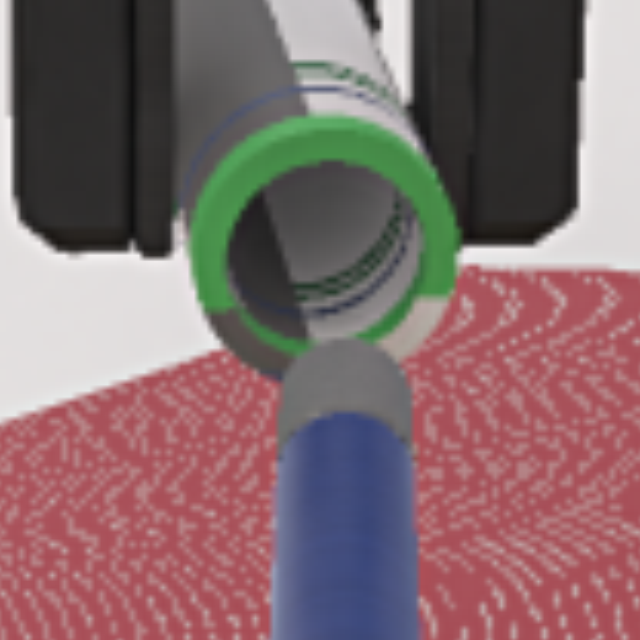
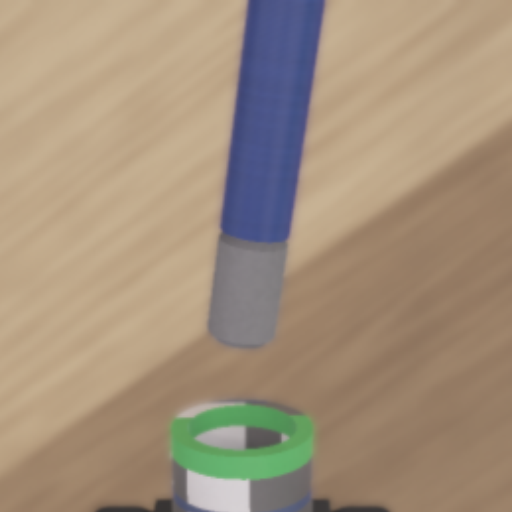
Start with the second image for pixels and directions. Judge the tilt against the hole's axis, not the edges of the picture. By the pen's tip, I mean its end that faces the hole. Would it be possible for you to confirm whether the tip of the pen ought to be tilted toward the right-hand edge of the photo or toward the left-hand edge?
It ought to be tilted toward the right-hand edge.

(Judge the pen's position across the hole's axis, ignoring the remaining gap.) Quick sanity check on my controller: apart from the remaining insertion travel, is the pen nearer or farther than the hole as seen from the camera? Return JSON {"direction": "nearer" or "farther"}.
{"direction": "farther"}

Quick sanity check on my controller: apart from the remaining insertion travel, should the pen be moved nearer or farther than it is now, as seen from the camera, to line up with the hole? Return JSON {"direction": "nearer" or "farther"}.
{"direction": "nearer"}
